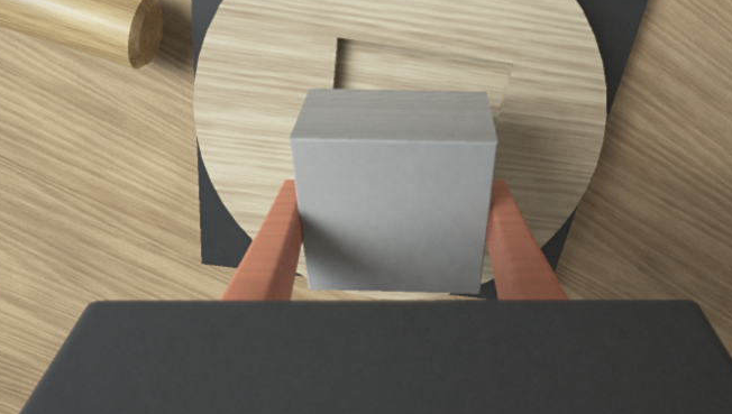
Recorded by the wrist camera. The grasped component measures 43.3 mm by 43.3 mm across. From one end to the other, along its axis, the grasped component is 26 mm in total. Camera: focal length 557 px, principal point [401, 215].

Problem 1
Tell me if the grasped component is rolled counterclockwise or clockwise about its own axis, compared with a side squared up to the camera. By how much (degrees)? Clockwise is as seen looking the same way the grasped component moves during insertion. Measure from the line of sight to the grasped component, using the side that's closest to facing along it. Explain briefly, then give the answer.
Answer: Across its leading end, its midline runs from [317, 163] to [478, 167]
Square to the camera, that would run from [316, 159] to [478, 171]
So it's rolled about 3° counterclockwise
Final answer: 3° counterclockwise

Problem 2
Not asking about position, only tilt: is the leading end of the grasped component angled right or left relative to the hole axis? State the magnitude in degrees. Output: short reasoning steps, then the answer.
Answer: Leading end at [397, 165]
20 mm back along its center line: [394, 208]
If it were straight, that would be at [396, 200]
The difference has a component of 1.5 px left
At about 4.21 px/mm, that's 1.5 / 4.21 = 0.4 mm
Its rear end leans asin(0.4 / 20) = 1° that way, so its leading end points right
Final answer: 1° right

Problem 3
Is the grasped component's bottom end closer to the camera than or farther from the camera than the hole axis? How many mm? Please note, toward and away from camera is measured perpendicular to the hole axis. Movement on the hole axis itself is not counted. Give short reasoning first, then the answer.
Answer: Leading end at [397, 165], hole at [412, 133]
Gap along the axis ≈ 21.8 mm
Pushed straight in, it lands at [398, 135]
Its miss has a component of 1.9 px farther from the camera
Scale that way ≈ 3.13 px/mm
Offset = 1.9 / 3.13 = 0.6 mm
Final answer: 0.6 mm farther

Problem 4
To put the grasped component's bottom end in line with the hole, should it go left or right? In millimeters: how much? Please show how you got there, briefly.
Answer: Leading end at [397, 165], hole at [412, 133]
Gap along the axis ≈ 21.8 mm
Pushed straight in, it lands at [398, 135]
Its miss has a component of 13.6 px left
Scale that way ≈ 3.32 px/mm
Offset = 13.6 / 3.32 = 4.1 mm
Final answer: 4.1 mm right

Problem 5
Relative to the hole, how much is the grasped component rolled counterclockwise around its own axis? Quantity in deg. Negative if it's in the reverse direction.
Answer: 8

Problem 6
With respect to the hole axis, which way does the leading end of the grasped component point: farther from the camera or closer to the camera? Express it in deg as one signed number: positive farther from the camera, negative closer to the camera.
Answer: -7

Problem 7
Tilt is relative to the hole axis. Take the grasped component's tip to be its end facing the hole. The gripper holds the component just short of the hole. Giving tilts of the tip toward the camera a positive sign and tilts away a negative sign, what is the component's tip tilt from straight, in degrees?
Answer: +7°

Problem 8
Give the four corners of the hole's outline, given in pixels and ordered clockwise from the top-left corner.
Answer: [337, 37], [513, 63], [476, 215], [323, 195]

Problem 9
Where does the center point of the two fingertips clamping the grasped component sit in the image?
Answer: [394, 195]

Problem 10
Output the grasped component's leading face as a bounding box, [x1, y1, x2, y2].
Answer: [309, 87, 486, 231]

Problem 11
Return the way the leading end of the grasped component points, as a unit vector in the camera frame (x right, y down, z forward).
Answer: [0.03, -0.59, 0.81]

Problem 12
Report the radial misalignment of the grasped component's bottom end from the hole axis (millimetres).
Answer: 4.1
